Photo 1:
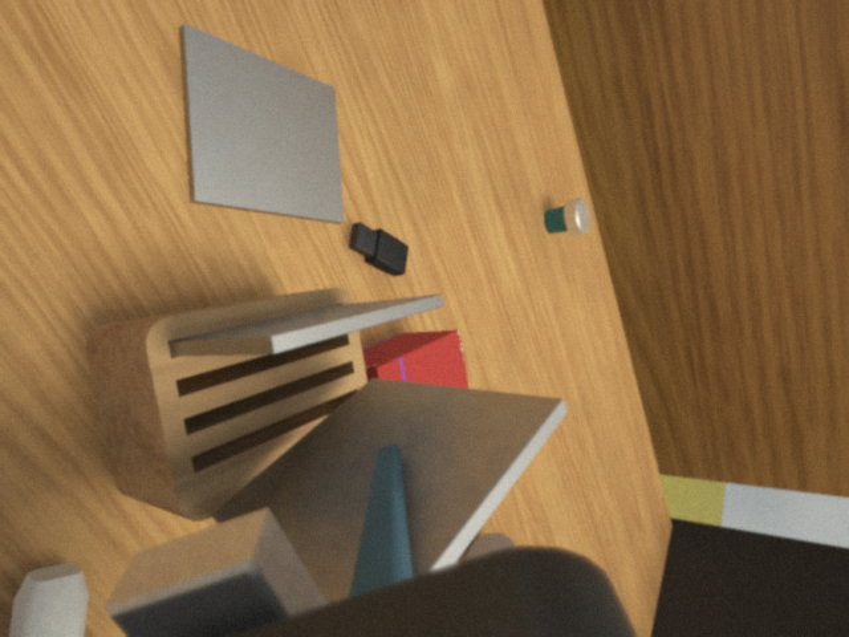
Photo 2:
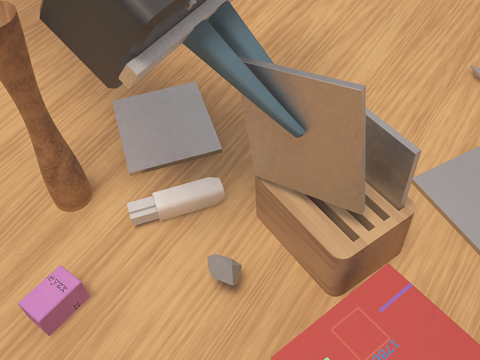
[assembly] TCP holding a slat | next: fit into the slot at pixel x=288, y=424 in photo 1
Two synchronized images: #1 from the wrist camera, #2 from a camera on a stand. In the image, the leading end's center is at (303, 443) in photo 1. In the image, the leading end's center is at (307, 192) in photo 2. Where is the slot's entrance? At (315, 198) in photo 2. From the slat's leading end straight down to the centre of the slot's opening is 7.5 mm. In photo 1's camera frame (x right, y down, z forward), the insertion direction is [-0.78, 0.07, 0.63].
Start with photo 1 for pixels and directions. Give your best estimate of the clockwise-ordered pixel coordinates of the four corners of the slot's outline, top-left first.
(191, 457), (357, 388), (359, 401), (194, 473)
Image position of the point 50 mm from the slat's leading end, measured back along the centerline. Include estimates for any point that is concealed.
(424, 482)
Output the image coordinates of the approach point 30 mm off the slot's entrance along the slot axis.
(362, 433)
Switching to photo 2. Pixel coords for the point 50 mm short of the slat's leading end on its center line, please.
(299, 107)
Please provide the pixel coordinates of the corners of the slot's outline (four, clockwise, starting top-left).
(274, 164), (281, 160), (360, 237), (353, 242)
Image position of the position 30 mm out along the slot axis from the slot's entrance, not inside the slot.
(319, 158)
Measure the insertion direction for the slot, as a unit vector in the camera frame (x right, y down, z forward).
[0.05, 0.63, 0.78]
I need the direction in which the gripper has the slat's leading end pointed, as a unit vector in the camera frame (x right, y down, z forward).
[0.15, 0.73, 0.67]
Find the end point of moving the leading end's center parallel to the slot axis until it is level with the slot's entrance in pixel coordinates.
(306, 201)
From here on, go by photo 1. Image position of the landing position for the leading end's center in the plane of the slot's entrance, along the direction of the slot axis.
(287, 440)
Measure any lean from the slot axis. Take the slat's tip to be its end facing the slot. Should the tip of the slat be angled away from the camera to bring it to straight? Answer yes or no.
no
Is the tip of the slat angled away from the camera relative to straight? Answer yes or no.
yes
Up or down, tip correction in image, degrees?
Down 5°
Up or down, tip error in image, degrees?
Up 5°
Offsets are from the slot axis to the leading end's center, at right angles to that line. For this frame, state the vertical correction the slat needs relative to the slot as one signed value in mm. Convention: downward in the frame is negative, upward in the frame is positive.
+4.6 mm
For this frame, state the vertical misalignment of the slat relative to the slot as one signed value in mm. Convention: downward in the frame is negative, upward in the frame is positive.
-4.6 mm
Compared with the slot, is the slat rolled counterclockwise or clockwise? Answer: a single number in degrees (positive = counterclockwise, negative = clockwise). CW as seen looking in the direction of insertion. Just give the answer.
20
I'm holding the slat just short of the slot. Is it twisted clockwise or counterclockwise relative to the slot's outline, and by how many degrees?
Counterclockwise, 20 degrees.
